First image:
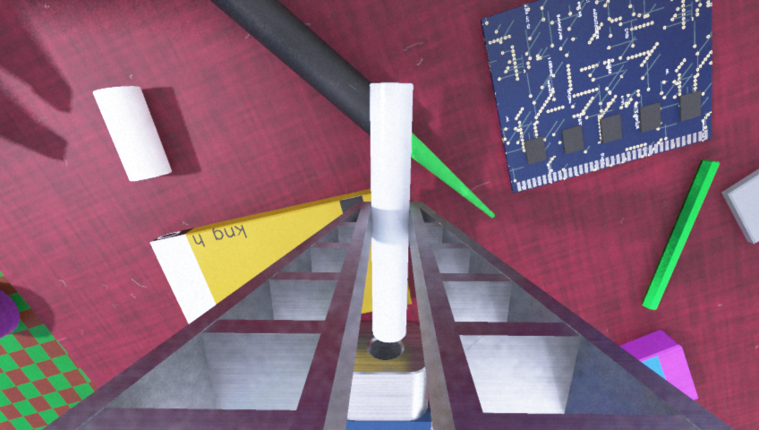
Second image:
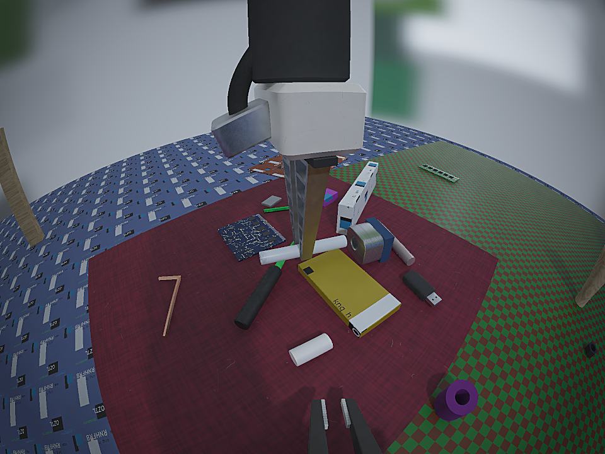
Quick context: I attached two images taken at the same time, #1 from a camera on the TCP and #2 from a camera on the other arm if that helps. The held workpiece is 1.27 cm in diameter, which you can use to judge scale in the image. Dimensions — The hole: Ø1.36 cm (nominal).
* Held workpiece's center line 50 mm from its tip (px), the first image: (390, 207)
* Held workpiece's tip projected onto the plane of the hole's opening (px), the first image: (389, 356)
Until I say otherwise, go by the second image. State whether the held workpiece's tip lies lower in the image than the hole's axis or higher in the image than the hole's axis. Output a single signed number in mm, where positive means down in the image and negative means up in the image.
-5.1
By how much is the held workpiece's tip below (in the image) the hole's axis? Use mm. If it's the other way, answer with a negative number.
-5.1
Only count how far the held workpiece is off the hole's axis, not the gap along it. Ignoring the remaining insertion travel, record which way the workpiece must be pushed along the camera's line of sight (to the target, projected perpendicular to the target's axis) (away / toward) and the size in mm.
Away, 2.7 mm
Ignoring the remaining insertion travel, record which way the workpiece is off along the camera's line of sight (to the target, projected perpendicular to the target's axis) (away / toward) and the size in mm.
Toward, 2.7 mm
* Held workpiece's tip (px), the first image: (389, 331)
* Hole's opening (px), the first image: (385, 346)
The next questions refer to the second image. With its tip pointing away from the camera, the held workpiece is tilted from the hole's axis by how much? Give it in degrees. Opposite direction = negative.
1
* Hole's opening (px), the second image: (354, 243)
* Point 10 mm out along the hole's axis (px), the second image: (345, 245)
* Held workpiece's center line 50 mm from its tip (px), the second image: (298, 250)
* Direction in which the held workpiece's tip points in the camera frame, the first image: [0.00, 0.93, 0.36]
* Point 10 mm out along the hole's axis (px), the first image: (385, 326)
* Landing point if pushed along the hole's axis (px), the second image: (354, 238)
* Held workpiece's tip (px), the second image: (344, 241)
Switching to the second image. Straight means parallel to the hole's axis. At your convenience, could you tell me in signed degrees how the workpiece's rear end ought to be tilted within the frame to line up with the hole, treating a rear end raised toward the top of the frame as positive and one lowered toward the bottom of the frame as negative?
-2°
